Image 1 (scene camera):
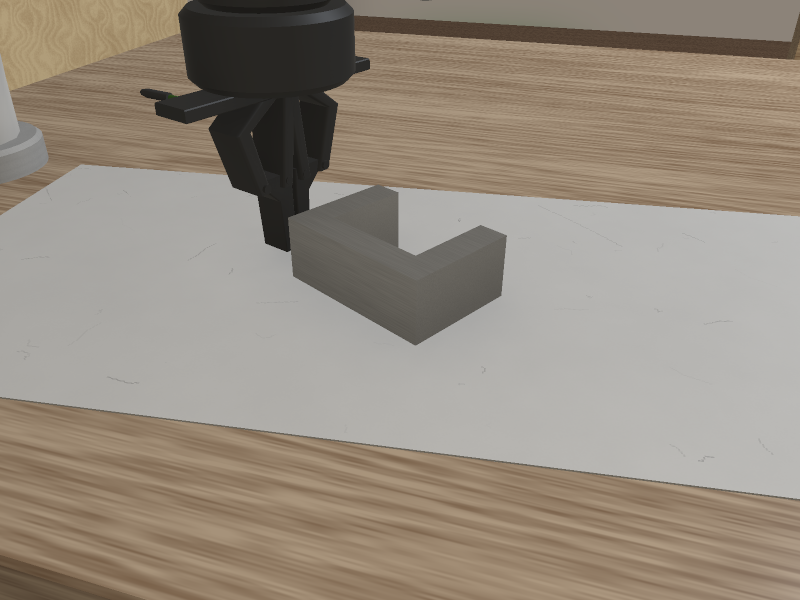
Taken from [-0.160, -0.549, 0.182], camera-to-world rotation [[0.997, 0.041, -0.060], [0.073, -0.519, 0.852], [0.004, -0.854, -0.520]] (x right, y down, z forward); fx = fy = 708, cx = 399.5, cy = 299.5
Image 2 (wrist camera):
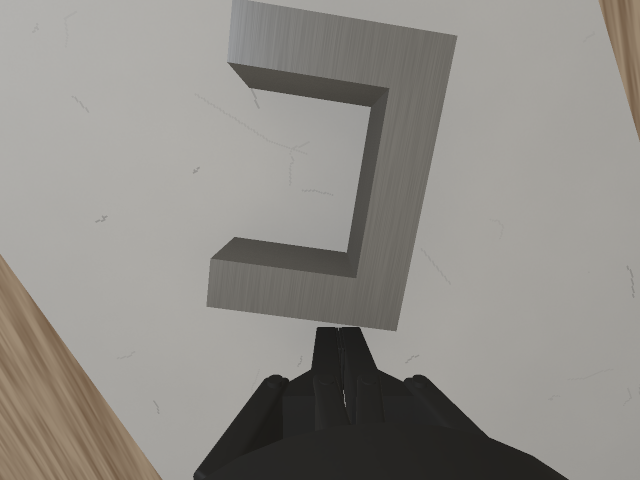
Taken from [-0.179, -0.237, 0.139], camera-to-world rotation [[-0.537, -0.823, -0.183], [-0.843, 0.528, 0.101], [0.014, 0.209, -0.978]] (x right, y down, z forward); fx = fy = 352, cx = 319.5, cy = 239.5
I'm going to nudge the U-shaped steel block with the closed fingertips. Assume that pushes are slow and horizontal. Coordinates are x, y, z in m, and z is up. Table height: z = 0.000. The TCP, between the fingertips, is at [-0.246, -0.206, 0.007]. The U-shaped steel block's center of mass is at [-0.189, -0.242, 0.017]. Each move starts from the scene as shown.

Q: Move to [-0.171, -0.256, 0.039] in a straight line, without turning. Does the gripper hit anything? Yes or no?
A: Yes

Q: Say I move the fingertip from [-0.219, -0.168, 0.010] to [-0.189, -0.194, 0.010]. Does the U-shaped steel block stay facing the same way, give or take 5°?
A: No

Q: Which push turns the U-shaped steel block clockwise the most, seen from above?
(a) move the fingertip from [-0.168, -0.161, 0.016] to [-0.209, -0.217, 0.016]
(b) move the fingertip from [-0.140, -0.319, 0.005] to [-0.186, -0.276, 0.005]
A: (b)

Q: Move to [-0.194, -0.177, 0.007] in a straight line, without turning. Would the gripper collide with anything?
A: Yes.

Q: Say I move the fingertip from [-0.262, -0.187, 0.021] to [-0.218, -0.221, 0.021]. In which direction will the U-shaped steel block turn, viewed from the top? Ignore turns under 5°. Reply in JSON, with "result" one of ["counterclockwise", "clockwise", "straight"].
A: {"result": "straight"}

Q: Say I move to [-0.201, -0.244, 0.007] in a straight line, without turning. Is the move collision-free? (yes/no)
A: no
